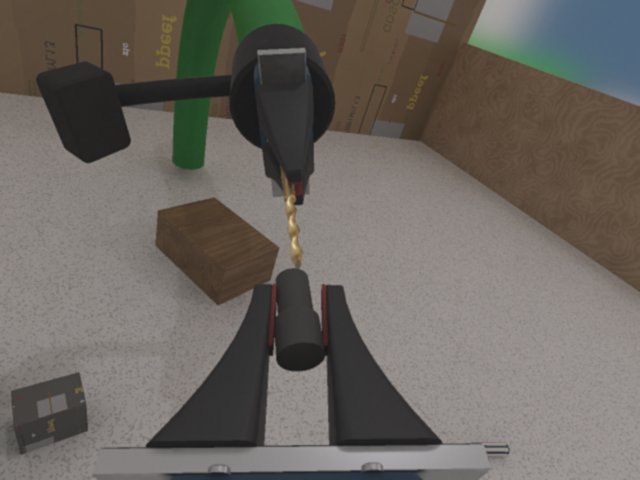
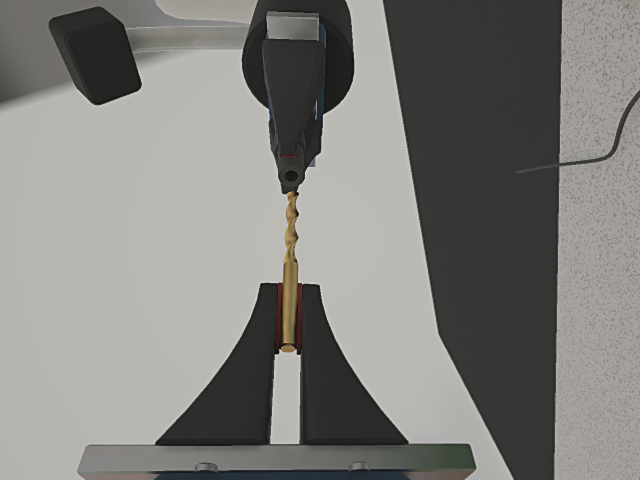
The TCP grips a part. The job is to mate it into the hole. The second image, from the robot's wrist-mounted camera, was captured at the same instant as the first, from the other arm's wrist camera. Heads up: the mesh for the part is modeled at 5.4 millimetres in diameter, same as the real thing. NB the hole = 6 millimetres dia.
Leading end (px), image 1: [298, 264]
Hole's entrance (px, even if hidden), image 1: [292, 279]
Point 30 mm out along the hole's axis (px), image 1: [286, 229]
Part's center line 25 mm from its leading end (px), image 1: [292, 222]
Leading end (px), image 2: [293, 193]
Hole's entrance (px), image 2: [291, 176]
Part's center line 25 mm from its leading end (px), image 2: [291, 234]
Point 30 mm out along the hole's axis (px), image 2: [294, 222]
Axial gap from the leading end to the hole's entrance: 8.1 mm
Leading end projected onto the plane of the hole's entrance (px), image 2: [292, 182]
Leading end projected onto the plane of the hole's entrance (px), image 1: [300, 279]

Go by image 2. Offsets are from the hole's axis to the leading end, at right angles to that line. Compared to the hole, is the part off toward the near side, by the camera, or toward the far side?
Toward the far side, 3.0 mm.

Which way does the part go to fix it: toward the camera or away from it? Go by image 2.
Toward the camera, 3.0 mm.

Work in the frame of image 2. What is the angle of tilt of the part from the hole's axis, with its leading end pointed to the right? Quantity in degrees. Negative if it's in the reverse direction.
3

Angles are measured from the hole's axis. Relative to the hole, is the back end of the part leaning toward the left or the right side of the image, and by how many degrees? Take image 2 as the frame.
Toward the left side, 3 degrees

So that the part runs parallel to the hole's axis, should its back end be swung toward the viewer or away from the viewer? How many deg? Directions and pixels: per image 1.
Away, 3 deg

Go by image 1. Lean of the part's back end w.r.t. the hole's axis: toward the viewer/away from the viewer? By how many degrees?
Toward, 3 deg
